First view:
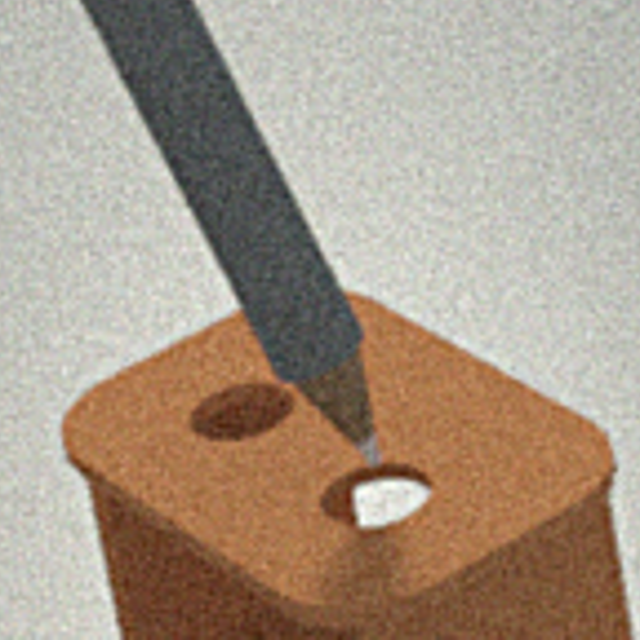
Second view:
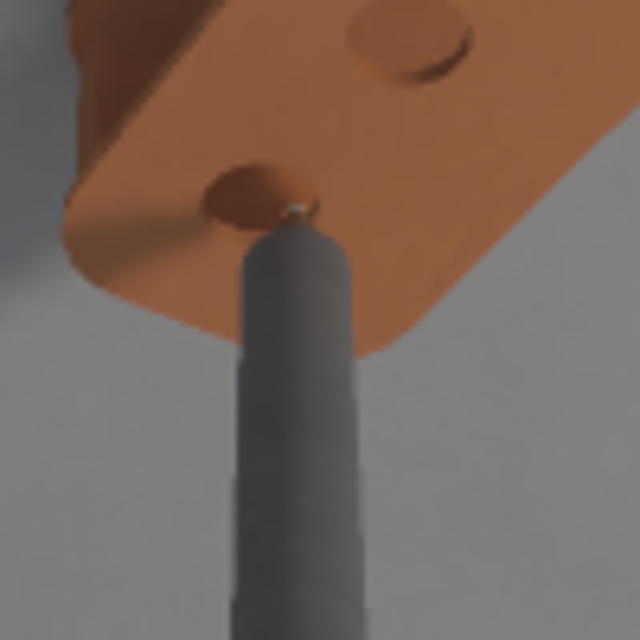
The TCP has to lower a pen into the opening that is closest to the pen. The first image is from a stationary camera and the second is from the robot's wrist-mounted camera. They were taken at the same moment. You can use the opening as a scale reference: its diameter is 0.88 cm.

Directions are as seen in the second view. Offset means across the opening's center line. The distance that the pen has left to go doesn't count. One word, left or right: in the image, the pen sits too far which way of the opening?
right
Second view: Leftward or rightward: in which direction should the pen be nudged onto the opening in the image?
Leftward
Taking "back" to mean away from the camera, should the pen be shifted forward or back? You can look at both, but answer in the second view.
back
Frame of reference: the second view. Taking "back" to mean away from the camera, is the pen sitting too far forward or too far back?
too far forward
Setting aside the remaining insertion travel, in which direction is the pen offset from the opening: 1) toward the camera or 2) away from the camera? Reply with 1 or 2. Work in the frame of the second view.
1
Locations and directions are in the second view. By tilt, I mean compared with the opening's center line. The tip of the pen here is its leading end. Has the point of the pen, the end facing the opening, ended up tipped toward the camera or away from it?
Away from it
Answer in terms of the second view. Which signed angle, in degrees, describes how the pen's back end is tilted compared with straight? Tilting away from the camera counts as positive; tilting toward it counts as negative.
-15.9°
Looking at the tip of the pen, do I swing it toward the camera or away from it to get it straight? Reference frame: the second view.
Toward
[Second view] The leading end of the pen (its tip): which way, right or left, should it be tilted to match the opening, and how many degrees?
Left, 1.6°
